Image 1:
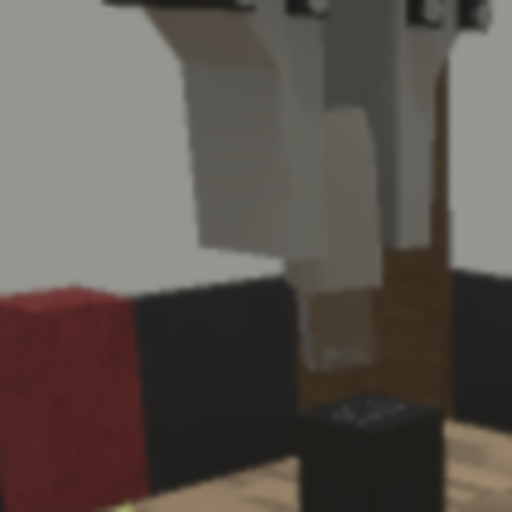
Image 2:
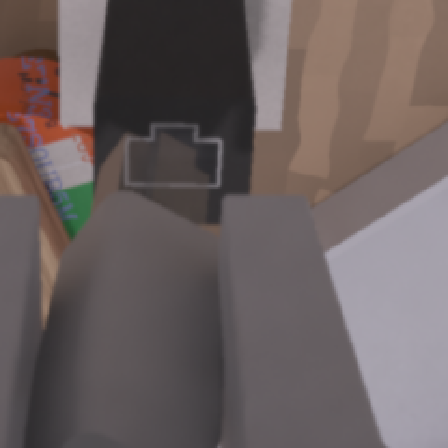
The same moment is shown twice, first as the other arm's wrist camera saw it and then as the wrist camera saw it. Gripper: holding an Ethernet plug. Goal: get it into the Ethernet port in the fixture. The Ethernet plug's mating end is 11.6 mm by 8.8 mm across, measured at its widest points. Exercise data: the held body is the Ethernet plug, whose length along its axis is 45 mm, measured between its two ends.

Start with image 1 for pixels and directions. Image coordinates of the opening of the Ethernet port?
[370, 411]

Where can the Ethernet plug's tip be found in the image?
[339, 364]

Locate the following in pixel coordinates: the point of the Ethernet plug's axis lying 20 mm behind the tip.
[331, 255]

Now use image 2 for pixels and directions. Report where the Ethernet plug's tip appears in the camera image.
[154, 170]

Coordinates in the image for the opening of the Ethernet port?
[173, 162]

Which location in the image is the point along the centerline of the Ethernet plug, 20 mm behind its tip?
[139, 286]

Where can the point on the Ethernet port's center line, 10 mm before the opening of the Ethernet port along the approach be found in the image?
[172, 211]

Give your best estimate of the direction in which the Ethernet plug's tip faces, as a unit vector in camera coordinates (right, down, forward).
[0.02, -0.43, 0.90]

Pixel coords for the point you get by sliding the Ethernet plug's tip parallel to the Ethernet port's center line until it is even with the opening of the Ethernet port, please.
[156, 129]

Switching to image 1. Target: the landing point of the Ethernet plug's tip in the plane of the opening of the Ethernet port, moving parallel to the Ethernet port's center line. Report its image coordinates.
[341, 409]

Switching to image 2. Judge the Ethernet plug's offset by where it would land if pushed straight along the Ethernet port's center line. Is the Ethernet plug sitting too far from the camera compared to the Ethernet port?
No

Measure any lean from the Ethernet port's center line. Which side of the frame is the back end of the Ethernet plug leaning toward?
Left

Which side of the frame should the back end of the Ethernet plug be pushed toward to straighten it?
Right

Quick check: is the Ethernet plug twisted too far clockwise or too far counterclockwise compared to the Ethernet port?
clockwise

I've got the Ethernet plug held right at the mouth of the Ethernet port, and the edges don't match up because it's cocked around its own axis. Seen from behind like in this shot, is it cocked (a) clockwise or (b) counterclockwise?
a

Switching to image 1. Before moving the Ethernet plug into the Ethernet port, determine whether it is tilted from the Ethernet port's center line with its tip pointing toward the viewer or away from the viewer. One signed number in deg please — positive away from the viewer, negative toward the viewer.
+3

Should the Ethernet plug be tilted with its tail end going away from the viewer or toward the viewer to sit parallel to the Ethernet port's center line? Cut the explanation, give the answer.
away
